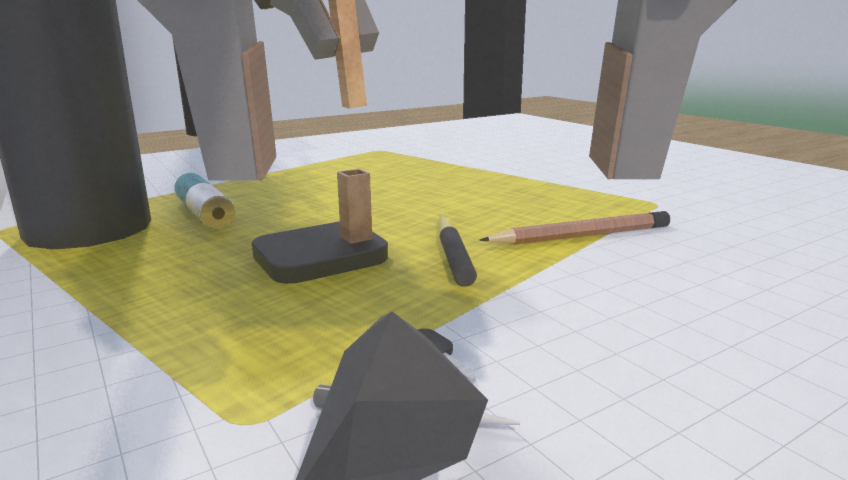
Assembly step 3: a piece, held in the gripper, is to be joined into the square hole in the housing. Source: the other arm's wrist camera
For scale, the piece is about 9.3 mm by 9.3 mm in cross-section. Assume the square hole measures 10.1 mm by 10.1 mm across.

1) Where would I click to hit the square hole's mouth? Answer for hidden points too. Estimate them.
(353, 172)

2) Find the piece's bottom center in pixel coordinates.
(354, 106)

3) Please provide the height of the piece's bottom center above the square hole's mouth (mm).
32.8

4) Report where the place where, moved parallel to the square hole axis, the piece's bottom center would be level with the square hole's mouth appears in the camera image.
(357, 171)

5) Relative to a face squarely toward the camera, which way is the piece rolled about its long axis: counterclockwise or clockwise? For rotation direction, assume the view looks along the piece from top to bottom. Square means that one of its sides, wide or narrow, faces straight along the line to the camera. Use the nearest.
Counterclockwise

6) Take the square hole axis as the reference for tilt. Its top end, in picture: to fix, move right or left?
right

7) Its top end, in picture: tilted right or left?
left

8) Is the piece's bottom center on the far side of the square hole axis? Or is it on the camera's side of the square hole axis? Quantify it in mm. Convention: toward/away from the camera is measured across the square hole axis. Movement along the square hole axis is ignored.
2.2 mm to the far side

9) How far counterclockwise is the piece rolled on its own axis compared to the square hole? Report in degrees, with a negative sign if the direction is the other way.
0
